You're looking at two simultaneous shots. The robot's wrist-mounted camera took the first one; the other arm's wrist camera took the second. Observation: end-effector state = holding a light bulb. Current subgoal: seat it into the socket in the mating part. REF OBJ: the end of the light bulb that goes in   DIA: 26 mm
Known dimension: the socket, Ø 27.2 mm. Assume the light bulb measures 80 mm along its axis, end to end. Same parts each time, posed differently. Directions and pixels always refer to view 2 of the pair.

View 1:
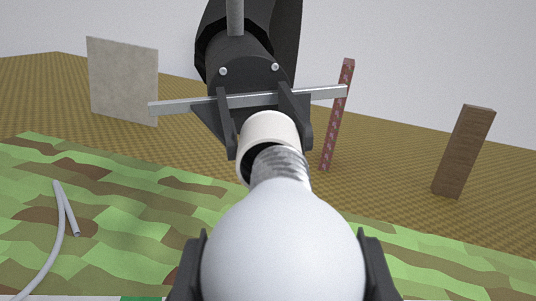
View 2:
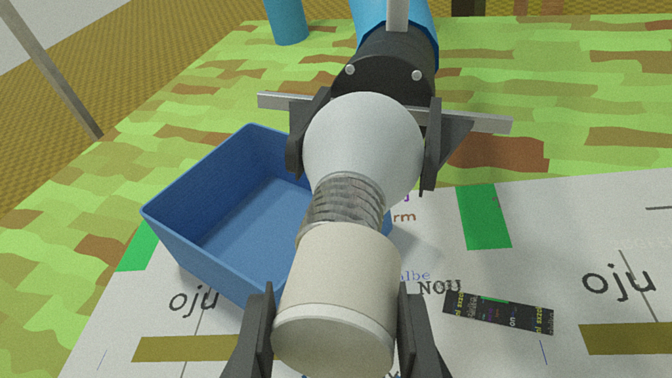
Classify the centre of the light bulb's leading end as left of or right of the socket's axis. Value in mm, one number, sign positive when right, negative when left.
-5
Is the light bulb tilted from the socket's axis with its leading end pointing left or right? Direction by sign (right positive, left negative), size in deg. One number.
-2

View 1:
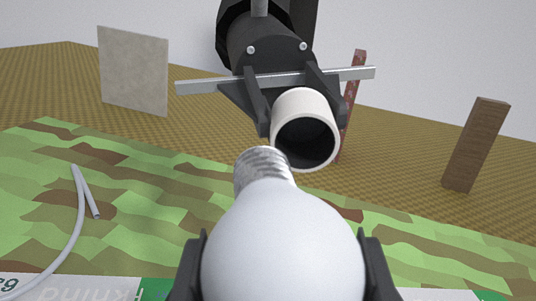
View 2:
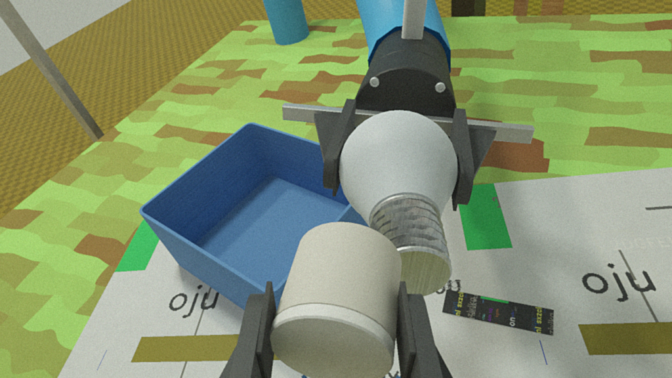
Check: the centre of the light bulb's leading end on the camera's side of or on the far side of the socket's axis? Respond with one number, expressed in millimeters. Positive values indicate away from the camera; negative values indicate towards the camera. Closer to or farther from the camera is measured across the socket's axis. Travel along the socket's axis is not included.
9
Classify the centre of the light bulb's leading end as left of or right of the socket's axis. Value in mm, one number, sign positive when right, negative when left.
20
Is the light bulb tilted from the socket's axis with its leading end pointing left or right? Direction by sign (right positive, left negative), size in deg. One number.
9

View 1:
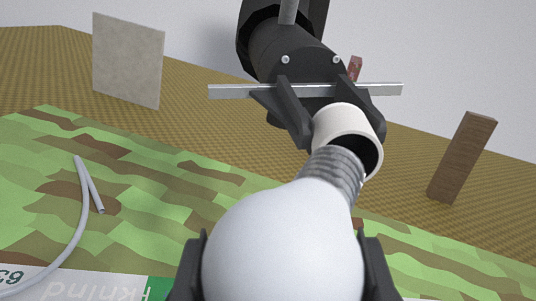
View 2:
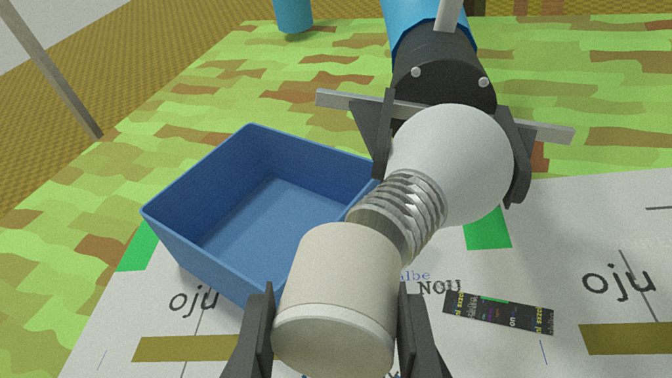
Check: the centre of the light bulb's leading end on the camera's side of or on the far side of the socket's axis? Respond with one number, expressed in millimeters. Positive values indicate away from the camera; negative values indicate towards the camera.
-1
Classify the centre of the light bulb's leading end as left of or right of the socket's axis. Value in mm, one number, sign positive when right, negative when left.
7
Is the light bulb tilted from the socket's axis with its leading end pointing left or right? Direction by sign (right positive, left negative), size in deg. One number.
-26

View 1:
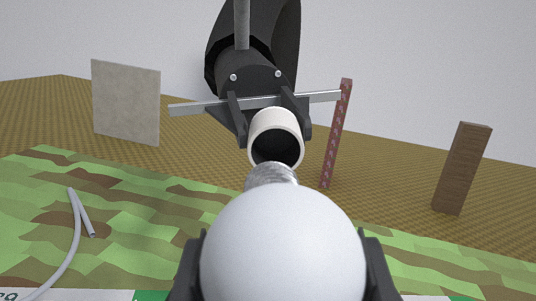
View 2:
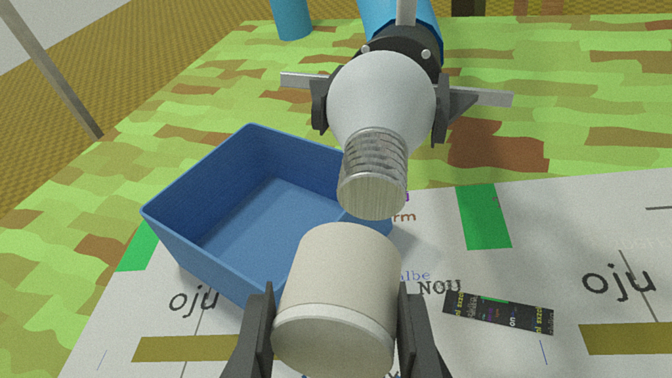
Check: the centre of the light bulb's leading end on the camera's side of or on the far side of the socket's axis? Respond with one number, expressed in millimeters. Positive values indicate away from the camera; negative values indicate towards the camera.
2
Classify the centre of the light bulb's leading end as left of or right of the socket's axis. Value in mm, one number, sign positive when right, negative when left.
3
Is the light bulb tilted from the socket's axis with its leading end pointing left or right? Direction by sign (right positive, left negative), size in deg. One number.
3

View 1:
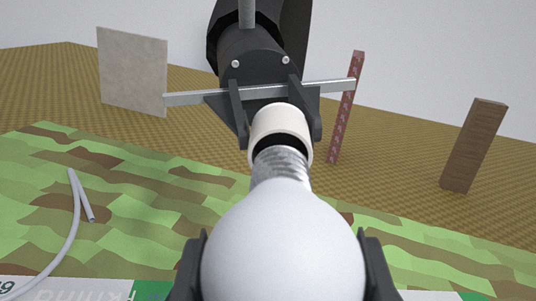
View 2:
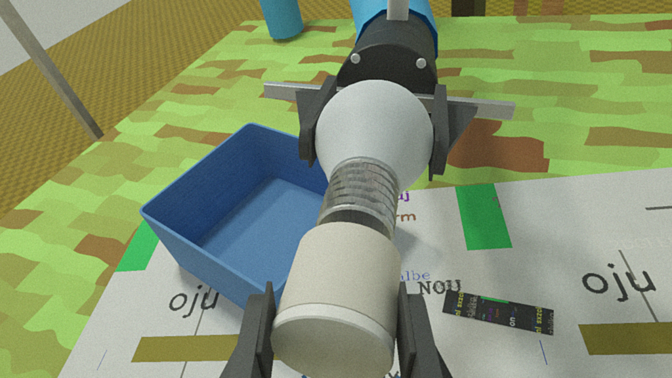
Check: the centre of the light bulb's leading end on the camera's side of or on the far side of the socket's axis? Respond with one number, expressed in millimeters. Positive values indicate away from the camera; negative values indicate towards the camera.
0
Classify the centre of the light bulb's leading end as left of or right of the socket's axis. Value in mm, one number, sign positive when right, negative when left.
0
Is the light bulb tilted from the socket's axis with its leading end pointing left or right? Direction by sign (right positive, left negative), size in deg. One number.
0

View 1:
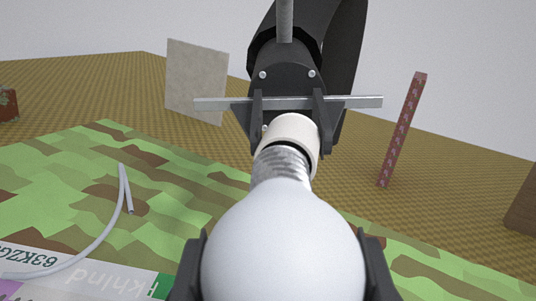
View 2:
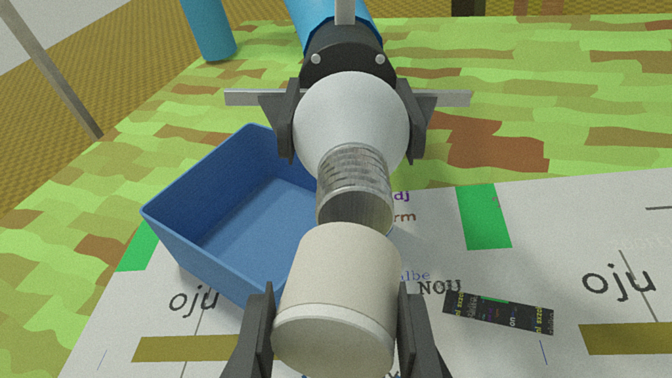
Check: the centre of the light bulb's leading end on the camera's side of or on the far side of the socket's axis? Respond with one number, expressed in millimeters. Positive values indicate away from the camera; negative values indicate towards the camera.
-5
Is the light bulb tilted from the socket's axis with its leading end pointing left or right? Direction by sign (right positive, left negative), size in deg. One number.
10
